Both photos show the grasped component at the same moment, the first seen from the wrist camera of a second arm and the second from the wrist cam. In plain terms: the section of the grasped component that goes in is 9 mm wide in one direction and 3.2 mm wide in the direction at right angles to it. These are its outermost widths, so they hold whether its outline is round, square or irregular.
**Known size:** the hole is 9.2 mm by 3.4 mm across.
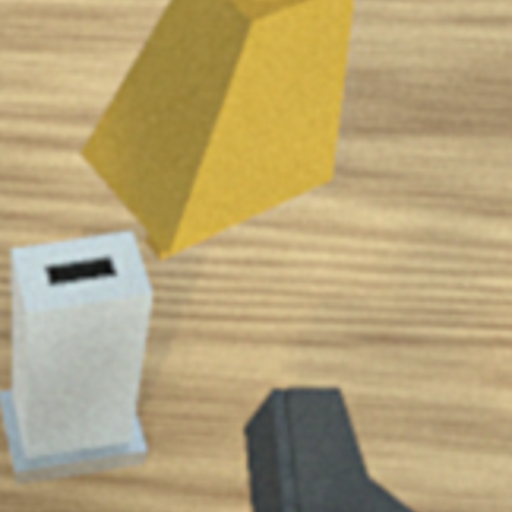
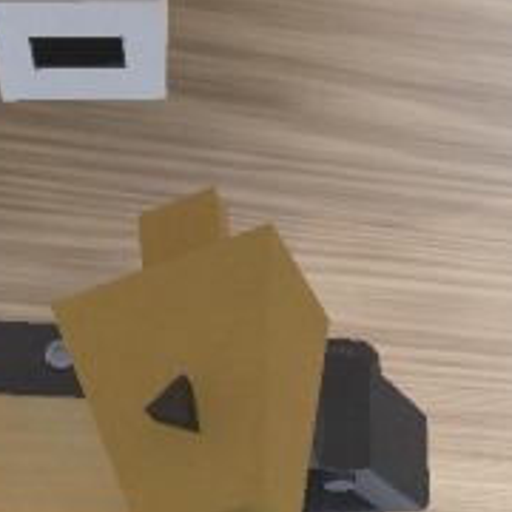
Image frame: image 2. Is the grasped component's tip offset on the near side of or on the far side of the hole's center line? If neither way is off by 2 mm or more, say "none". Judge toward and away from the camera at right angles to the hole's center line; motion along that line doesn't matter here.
Far side
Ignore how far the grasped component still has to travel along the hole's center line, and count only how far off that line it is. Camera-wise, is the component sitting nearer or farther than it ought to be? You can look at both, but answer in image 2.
farther
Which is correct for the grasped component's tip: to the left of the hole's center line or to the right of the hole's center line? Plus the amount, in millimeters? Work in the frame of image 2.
Right, 11.2 mm
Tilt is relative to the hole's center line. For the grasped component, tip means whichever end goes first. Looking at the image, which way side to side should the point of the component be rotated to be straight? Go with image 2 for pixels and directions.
Right
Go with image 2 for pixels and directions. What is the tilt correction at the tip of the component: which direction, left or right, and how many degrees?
Right, 6°
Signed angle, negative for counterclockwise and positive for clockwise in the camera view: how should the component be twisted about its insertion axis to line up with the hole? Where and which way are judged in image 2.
22°
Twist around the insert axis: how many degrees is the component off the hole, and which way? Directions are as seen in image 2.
22°, counterclockwise
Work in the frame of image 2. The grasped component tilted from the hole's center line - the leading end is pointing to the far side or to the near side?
Near side
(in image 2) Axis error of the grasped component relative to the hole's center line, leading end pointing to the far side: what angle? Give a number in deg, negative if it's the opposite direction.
-3
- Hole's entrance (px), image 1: [80, 270]
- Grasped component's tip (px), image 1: [180, 240]
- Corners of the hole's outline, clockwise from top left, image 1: [46, 266], [110, 257], [115, 274], [50, 284]
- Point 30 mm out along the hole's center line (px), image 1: [91, 98]
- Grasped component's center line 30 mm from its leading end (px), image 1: [248, 47]
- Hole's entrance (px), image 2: [77, 52]
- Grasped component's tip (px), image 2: [181, 209]
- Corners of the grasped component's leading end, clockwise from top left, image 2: [139, 214], [212, 186], [223, 204], [151, 231]
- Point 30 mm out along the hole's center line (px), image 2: [67, 285]
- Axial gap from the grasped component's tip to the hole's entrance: 12.8 mm
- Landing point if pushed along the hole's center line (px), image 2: [182, 117]
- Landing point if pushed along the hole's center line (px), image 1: [168, 305]
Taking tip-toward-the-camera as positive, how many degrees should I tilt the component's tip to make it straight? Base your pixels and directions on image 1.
2 degrees
